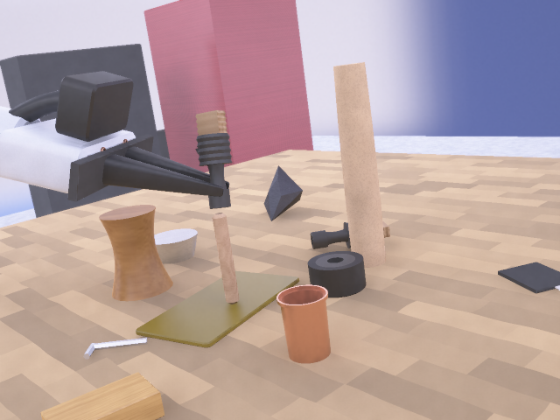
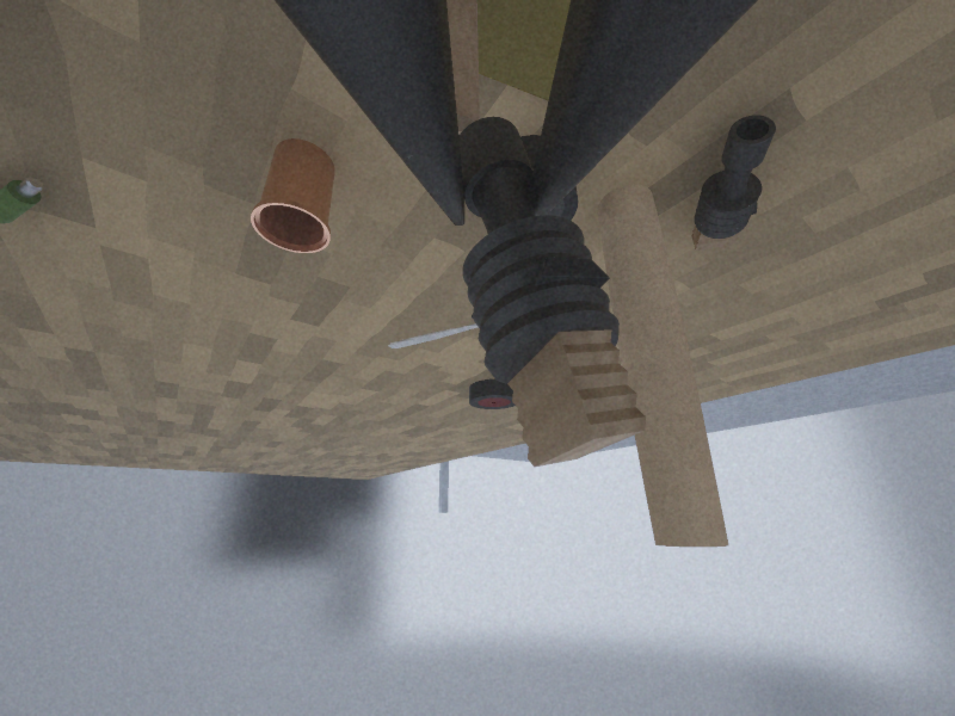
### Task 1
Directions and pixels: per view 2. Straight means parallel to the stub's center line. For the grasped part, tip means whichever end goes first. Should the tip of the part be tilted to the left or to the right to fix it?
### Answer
The tip should be tilted to the right.

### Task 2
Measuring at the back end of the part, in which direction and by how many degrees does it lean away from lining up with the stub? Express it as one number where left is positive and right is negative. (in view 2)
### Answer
-12°

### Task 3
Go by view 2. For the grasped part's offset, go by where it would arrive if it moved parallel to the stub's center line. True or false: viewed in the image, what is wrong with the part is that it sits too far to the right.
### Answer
True

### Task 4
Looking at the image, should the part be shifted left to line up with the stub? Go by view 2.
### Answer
Yes

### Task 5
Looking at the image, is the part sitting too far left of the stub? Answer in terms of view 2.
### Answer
No
